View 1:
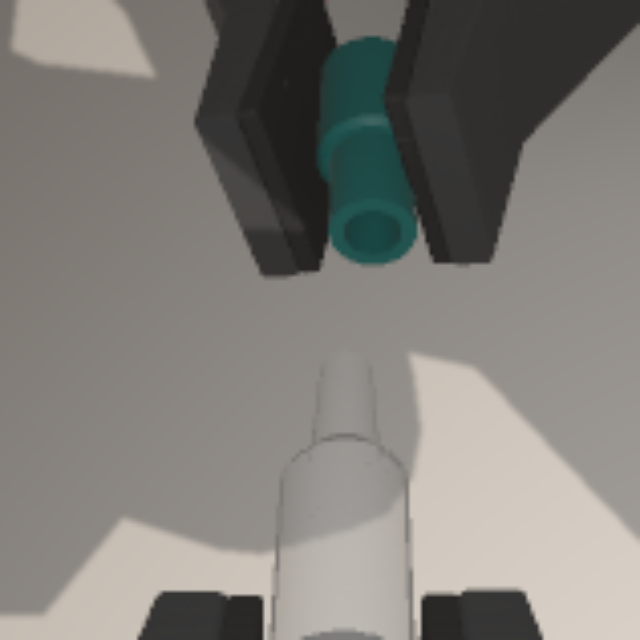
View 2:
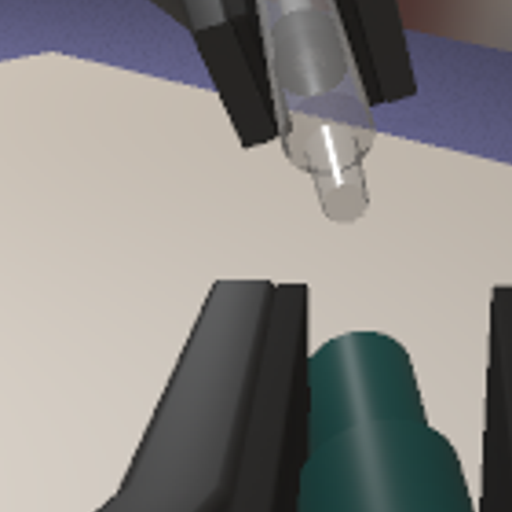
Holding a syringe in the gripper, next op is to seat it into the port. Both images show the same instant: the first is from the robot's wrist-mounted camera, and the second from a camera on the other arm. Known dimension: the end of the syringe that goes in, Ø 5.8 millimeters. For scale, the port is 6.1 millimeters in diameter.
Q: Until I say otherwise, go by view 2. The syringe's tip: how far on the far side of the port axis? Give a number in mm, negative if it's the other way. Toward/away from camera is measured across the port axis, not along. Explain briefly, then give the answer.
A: View 2: leading end at (345, 203), port at (357, 378)
View 1: leading end at (346, 370), port at (372, 232)
Let g be the gap along the axis, d the offset away from view 2's camera, and s the offset to the right in view 2
s ≈ 2.3 mm
In view 2 it looks 16.5 mm out along the axis: 0.63 g - 0.78 d + 0.01 s = 16.5
In view 1 it looks 12.4 mm out along the axis: 0.66 g + 0.75 d + 0.05 s = 12.4
Solving: g = 22.2 mm, d = -3.2 mm
Answer: -3.2
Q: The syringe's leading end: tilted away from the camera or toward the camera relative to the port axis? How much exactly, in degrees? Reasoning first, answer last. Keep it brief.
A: Leading end at (345, 203)
30 mm back along its center line: (311, 67)
If it were straight, that would be at (317, 83)
The difference has a component of 17.6 px toward the camera
At about 7.42 px/mm, that's 17.6 / 7.42 = 2.4 mm
Its back end leans asin(2.4 / 30) = 5° that way, so its leading end points away from the camera
Answer: Away, 5°
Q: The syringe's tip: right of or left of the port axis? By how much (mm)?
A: Right, 2.3 mm
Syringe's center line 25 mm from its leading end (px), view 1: (343, 598)
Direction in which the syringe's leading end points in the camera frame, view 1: [-0.05, -0.63, 0.77]
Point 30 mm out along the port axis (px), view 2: (321, 199)
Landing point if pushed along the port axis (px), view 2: (377, 339)
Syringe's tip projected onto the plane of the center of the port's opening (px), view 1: (348, 210)
